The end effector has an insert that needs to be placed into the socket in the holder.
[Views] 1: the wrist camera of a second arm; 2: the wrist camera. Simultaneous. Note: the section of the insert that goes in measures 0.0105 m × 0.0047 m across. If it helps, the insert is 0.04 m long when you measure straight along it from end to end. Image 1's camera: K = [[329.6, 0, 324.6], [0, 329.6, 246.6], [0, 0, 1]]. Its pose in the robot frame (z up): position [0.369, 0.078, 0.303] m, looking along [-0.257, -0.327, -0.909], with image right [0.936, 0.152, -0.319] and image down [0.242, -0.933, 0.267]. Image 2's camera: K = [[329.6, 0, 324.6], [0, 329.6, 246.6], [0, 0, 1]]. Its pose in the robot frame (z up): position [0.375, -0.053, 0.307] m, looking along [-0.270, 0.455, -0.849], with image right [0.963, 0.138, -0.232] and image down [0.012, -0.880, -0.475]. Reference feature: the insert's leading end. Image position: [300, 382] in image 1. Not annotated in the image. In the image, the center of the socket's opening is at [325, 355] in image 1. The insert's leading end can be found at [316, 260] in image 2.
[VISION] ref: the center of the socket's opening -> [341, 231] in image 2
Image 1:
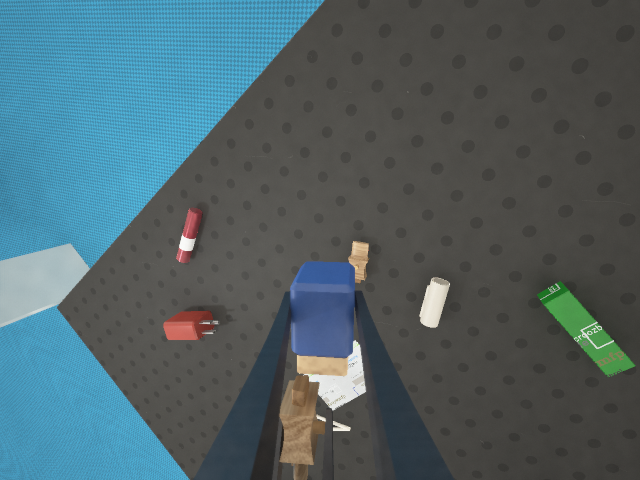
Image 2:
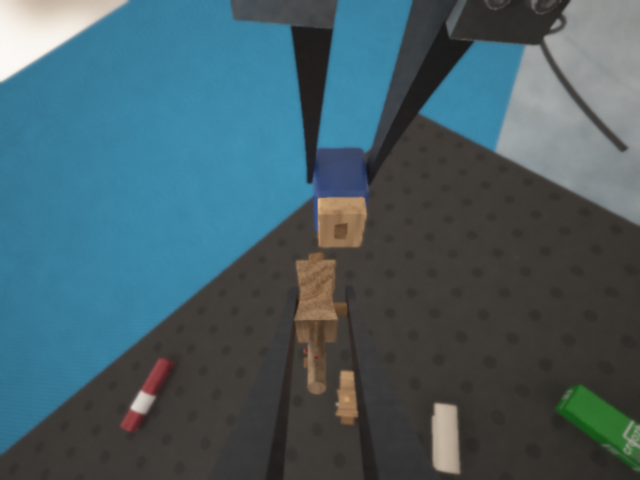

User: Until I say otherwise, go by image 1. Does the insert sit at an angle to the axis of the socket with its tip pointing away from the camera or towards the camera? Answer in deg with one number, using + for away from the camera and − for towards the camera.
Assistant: 3
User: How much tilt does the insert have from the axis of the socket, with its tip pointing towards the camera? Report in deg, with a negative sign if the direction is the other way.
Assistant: -3
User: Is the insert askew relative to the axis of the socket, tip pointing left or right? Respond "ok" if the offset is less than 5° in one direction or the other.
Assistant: ok
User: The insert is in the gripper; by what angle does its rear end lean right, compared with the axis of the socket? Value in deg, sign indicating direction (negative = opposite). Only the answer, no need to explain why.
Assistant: 0
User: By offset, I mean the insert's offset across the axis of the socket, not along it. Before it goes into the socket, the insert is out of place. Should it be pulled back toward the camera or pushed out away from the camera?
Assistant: Pulled back
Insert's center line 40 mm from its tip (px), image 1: [301, 476]
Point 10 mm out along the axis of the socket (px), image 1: [324, 380]
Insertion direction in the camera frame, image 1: [0.00, -0.97, -0.26]
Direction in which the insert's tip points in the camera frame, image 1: [0.01, -0.98, -0.20]
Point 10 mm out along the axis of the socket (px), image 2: [342, 256]
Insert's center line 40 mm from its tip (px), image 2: [316, 387]
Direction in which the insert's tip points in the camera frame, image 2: [-0.02, -0.83, 0.56]
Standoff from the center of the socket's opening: 11.5 mm
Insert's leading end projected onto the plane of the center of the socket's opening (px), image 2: [316, 232]
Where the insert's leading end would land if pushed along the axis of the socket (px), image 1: [299, 354]
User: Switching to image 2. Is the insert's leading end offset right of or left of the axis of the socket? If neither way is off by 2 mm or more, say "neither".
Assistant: Left
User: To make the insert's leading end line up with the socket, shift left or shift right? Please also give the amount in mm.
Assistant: Right, 8.8 mm
